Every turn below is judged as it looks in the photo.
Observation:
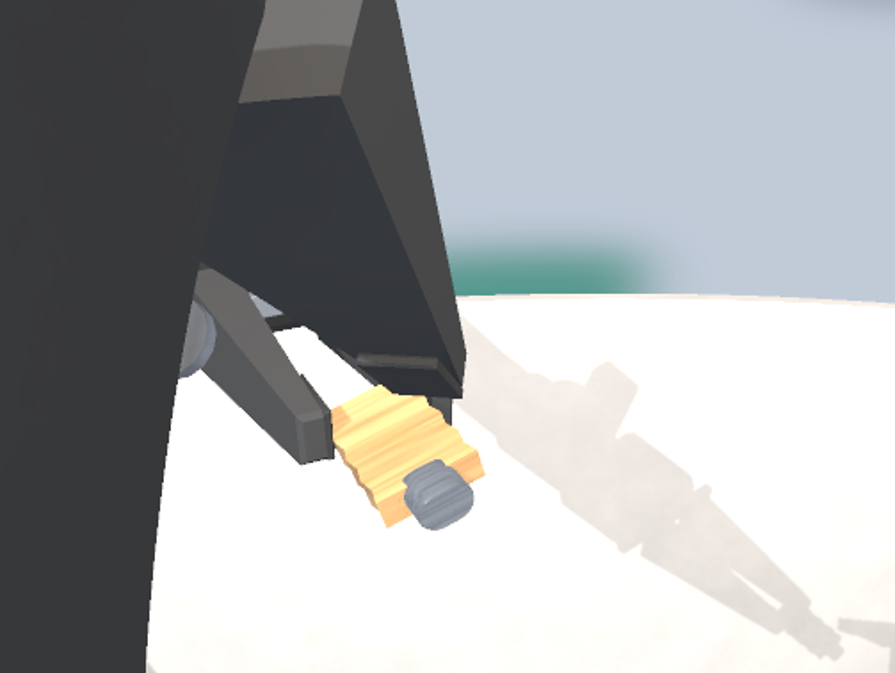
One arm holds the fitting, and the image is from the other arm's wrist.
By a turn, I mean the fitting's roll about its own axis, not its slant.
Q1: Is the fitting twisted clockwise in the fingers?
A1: no
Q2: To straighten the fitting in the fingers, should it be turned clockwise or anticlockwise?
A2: clockwise
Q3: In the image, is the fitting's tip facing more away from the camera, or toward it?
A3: toward
